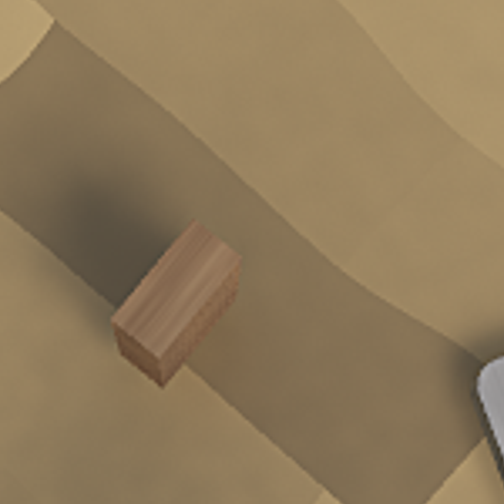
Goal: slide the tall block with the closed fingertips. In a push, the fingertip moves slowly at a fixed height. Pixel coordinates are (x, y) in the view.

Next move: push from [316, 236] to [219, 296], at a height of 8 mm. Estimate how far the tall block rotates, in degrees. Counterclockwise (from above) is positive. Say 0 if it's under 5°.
0
